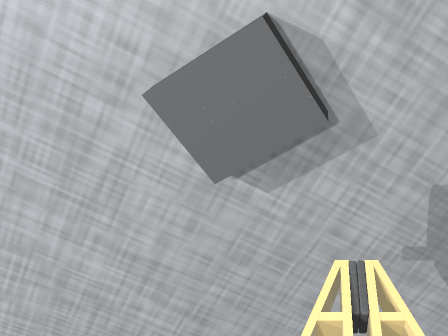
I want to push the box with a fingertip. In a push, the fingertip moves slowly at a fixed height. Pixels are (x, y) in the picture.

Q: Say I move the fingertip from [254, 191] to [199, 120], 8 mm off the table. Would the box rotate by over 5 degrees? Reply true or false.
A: true
